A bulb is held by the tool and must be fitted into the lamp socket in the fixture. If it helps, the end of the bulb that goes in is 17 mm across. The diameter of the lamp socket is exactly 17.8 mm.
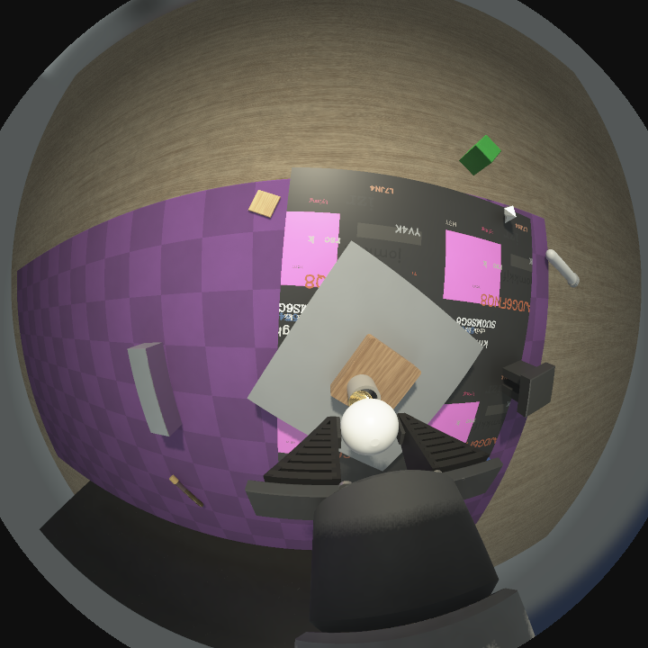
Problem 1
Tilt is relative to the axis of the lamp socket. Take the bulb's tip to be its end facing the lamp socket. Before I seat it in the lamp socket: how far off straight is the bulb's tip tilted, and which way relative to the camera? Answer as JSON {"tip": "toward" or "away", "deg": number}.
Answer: {"tip": "away", "deg": 2.9}
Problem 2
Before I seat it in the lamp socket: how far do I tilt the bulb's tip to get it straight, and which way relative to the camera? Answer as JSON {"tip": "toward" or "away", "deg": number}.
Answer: {"tip": "toward", "deg": 2.9}
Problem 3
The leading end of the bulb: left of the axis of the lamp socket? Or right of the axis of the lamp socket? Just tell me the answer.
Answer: Left
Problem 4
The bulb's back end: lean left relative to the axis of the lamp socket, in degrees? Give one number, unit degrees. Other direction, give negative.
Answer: -1.3
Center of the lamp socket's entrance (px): [365, 400]
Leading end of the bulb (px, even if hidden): [360, 400]
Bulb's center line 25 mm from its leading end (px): [366, 417]
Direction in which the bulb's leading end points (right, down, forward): [0.00, -0.09, 1.00]
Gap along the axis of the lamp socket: 0.0006 m
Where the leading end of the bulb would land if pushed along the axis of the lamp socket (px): [360, 400]
